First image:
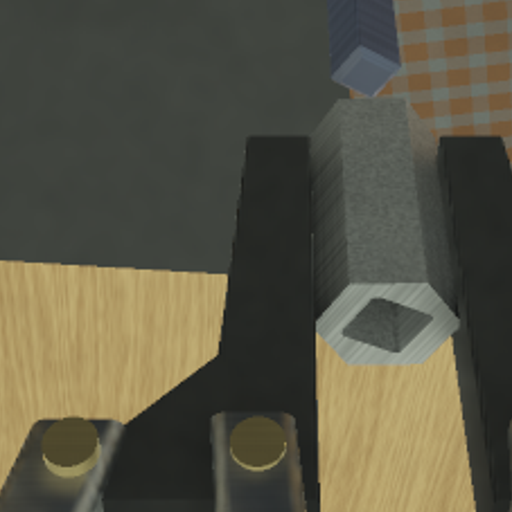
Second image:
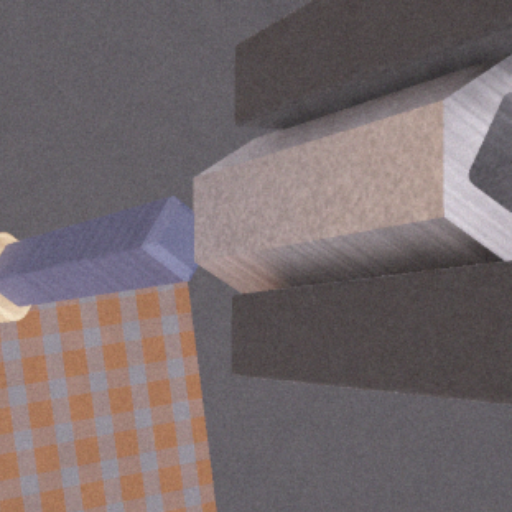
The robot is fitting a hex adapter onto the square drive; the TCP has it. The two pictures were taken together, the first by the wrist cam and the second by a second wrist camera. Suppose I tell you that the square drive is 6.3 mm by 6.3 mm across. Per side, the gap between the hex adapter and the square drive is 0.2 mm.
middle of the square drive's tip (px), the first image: (366, 77)
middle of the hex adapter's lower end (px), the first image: (370, 137)
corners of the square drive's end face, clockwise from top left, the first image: (361, 54), (397, 72), (371, 100), (336, 83)
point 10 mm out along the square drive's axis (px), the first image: (371, 135)
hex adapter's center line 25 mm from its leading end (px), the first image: (386, 317)
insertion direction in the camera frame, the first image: [0.00, -0.63, 0.78]
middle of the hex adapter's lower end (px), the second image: (253, 221)
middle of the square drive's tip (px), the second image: (185, 237)
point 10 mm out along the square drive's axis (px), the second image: (253, 222)
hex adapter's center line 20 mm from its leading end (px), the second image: (444, 178)
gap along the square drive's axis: 10.2 mm
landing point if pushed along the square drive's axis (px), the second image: (184, 236)
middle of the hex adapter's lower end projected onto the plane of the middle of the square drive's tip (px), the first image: (365, 78)
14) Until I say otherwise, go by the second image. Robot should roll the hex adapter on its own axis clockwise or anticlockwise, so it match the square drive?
clockwise
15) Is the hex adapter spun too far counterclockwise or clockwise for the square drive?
Counterclockwise
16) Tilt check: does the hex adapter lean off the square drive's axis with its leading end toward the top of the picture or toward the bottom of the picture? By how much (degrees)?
0.0 deg
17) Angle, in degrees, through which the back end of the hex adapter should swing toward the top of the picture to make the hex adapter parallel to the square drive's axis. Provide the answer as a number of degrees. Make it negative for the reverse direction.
0.0
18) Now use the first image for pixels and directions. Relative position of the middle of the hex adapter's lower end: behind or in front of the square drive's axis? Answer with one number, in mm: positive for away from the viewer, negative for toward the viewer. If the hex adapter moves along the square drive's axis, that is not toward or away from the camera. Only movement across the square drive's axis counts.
+0.1
